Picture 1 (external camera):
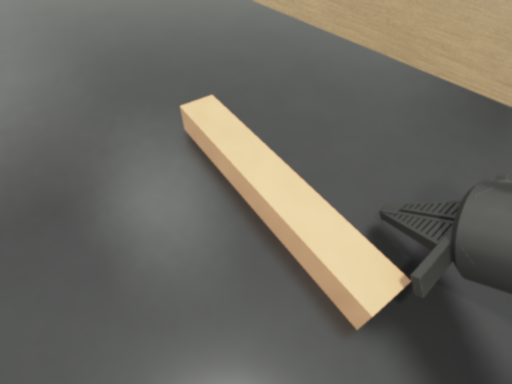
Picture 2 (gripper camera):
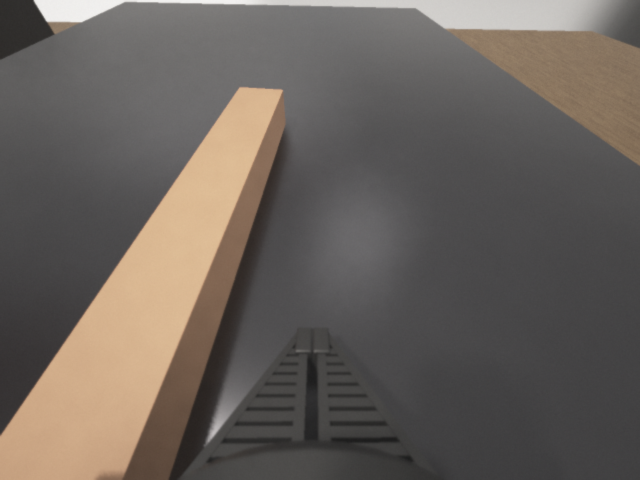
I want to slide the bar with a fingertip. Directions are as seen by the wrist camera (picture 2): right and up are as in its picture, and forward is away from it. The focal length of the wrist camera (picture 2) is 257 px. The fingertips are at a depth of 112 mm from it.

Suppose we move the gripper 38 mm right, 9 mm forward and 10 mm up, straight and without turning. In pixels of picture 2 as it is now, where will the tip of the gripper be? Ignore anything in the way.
[393, 309]

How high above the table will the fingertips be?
14 mm

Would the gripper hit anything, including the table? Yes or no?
No

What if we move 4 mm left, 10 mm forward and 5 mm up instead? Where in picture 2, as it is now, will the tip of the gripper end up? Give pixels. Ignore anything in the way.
[304, 319]

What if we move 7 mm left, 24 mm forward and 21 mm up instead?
[300, 280]

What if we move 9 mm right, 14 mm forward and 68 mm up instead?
[332, 188]
